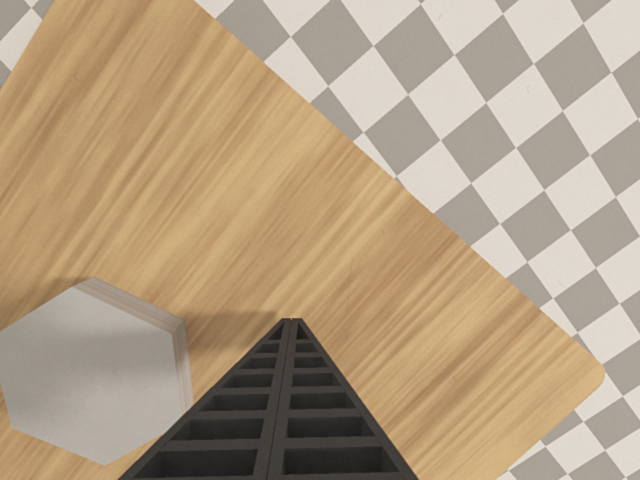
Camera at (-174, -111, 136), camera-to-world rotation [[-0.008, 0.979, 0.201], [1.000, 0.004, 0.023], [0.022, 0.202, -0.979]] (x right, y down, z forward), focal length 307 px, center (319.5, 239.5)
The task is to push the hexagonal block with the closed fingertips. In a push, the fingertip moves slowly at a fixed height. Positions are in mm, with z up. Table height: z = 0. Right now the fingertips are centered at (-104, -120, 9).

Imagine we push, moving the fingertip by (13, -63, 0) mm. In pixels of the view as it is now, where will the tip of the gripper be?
(154, 363)

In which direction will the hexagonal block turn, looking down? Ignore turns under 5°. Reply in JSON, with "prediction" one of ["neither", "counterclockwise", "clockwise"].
{"prediction": "neither"}

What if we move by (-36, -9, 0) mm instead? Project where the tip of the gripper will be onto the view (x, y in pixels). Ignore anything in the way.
(269, 258)
